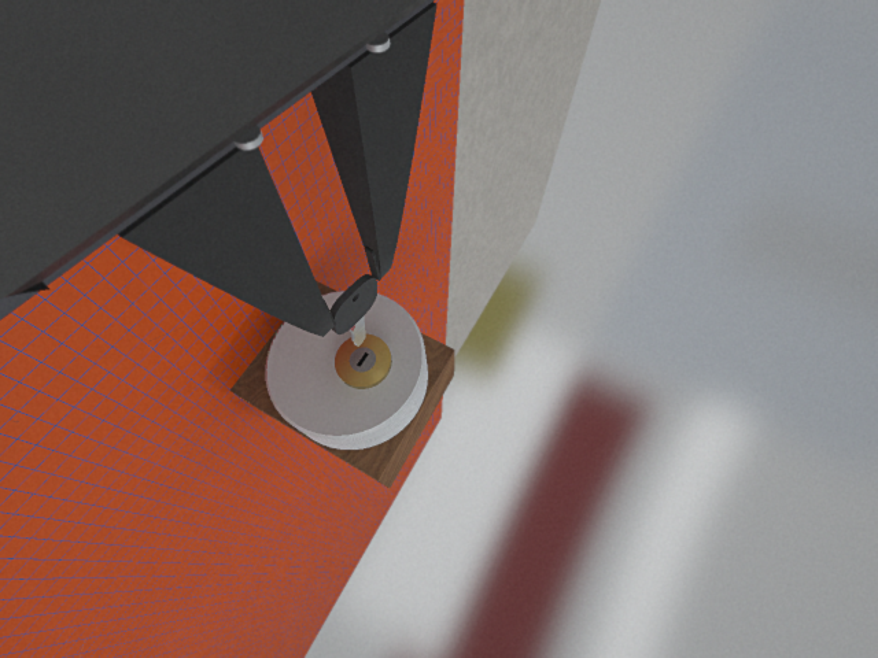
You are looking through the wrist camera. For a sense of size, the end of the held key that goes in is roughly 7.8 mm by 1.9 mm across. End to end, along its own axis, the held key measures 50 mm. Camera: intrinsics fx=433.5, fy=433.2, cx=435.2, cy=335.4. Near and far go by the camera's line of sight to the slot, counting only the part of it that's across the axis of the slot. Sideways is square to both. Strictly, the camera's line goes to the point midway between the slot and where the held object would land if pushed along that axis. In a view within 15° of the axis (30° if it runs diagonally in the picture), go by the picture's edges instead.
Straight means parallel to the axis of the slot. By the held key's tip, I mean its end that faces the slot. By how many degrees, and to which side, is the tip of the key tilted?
7° to the left
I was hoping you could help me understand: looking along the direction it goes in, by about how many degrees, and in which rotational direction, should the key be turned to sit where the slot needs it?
9° counterclockwise
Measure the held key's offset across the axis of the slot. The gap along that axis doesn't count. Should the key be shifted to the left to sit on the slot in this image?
Yes
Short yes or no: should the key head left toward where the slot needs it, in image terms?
Yes
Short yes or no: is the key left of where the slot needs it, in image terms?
No
